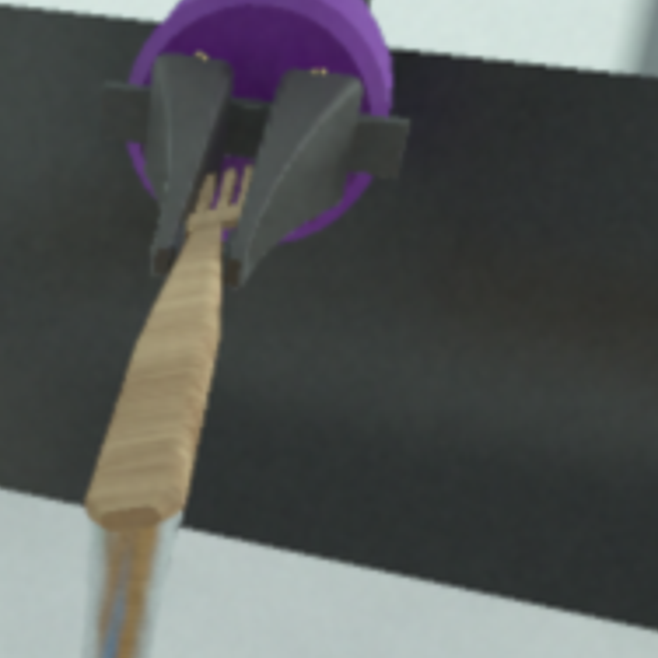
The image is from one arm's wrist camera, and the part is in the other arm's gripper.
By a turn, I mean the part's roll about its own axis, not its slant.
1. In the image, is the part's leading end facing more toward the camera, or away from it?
toward

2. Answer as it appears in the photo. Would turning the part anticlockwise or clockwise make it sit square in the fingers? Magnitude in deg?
20° clockwise
